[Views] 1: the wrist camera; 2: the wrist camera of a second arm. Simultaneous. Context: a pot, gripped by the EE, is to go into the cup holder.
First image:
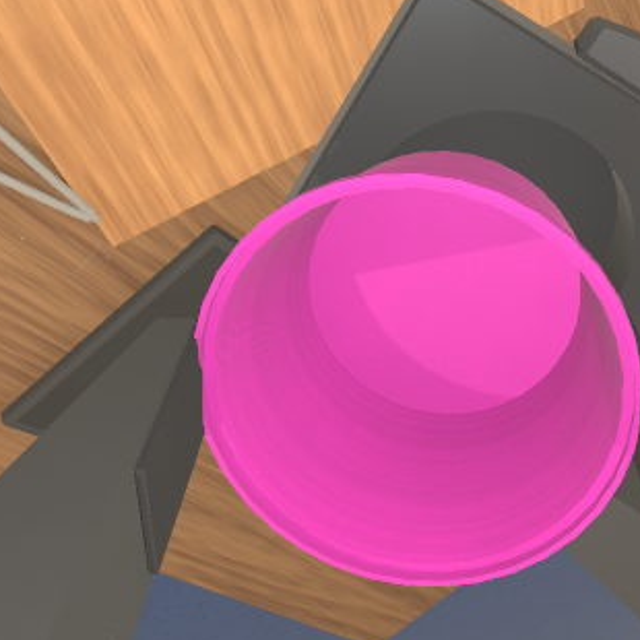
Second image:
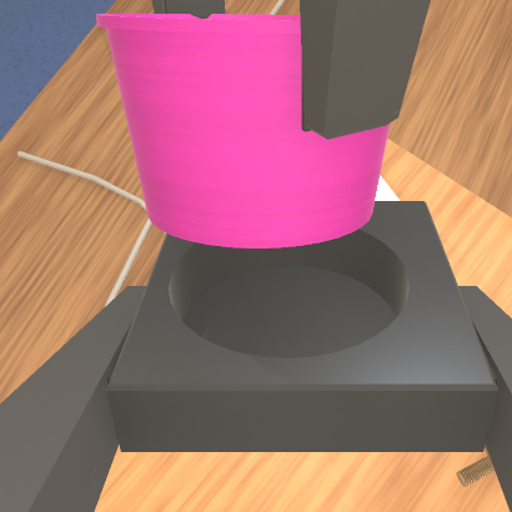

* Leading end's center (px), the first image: (442, 289)
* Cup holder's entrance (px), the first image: (491, 248)
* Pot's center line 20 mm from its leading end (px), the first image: (429, 333)
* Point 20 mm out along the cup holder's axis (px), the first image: (500, 295)
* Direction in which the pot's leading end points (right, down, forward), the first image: [0.13, -0.29, 0.95]
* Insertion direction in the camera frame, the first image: [-0.01, -0.39, 0.92]
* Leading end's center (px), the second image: (261, 205)
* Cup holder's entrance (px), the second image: (289, 275)
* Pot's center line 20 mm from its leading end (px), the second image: (260, 119)
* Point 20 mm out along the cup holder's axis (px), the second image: (288, 199)
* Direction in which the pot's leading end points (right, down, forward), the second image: [-0.02, 0.93, 0.36]
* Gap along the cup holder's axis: 14.3 mm
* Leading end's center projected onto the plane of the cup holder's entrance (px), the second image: (263, 257)
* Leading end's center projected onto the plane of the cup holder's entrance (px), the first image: (440, 255)
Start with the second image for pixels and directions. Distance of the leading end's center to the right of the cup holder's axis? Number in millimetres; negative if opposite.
-6.0
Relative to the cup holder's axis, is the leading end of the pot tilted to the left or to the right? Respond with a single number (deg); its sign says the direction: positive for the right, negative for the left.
-1
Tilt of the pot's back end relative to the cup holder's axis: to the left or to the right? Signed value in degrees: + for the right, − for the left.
1
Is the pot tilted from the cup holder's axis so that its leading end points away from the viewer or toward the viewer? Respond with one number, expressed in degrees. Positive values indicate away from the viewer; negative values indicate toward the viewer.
-10
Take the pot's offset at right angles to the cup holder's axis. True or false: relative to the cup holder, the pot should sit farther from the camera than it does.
False
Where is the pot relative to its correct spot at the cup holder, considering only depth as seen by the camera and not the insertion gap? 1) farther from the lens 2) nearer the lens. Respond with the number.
1
